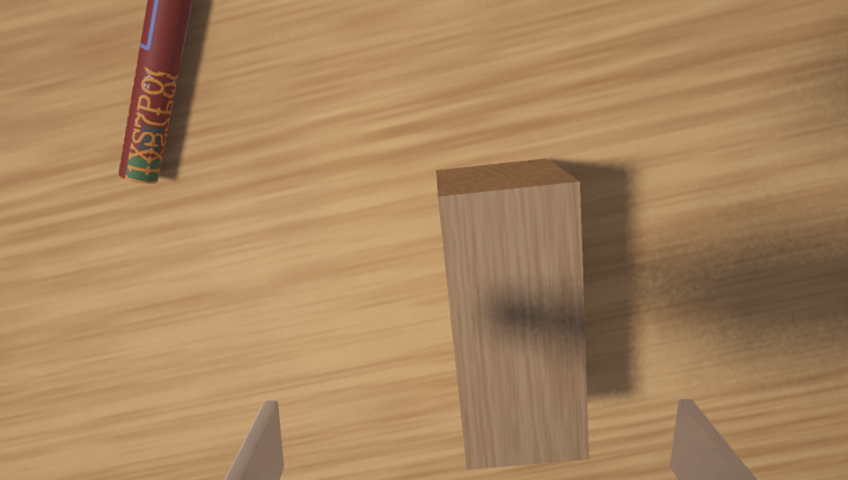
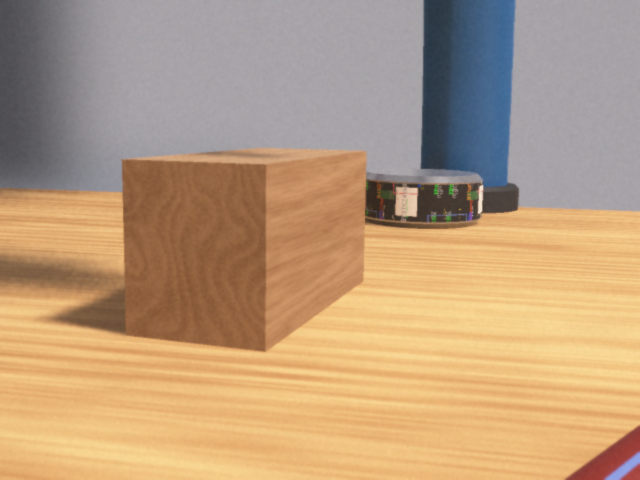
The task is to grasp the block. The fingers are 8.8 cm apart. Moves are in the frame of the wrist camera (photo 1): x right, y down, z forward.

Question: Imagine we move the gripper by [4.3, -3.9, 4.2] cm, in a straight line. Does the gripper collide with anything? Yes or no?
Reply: No

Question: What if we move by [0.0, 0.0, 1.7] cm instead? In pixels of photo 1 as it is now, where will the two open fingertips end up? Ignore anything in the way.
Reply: [298, 412] and [643, 411]

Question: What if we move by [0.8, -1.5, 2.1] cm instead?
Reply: [333, 349] and [669, 348]
